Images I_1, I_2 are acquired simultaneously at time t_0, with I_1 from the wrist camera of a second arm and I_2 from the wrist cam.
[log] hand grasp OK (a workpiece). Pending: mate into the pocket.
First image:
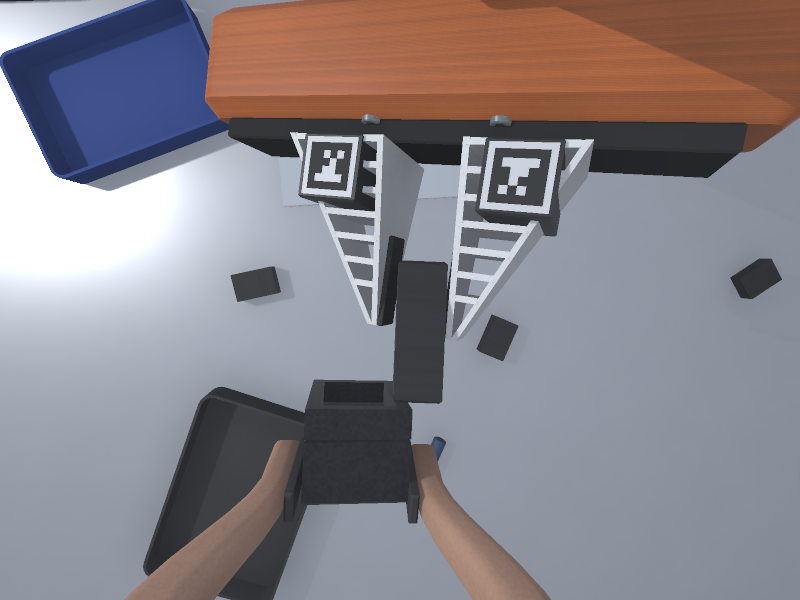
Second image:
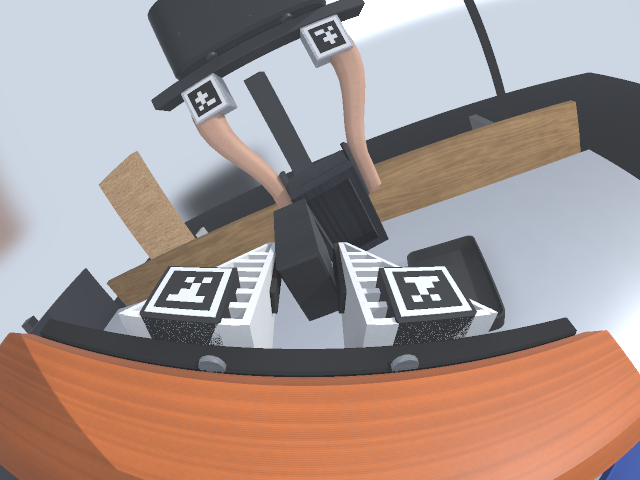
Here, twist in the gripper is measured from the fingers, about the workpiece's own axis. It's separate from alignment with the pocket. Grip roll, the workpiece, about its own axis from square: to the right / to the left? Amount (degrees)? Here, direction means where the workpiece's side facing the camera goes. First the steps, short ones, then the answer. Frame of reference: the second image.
Across its tip, its midline runs from (288, 234) to (314, 223)
Square in the fingers, that would run from (286, 230) to (315, 228)
So it's rolled about 22° to the left
=> left, 22°

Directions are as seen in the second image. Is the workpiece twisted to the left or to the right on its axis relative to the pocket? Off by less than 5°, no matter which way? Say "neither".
right

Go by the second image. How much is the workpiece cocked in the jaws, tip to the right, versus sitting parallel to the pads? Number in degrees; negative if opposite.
-7

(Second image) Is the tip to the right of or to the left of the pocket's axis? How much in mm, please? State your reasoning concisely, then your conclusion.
Tip at (301, 229), pocket at (344, 221)
Gap along the axis ≈ 1.5 mm
Pushed straight in, it lands at (300, 227)
Its miss has a component of 43.1 px to the left
Scale that way ≈ 2.49 px/mm
Offset = 43.1 / 2.49 = 17.3 mm
=> left, 17.3 mm
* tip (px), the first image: (415, 393)
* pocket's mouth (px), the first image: (356, 392)
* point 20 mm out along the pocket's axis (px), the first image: (359, 324)
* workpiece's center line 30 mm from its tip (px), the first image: (419, 287)
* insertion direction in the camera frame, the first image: [-0.04, 1.00, 0.00]
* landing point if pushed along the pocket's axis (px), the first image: (414, 398)

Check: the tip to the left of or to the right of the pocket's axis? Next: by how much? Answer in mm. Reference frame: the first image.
right, 16.9 mm
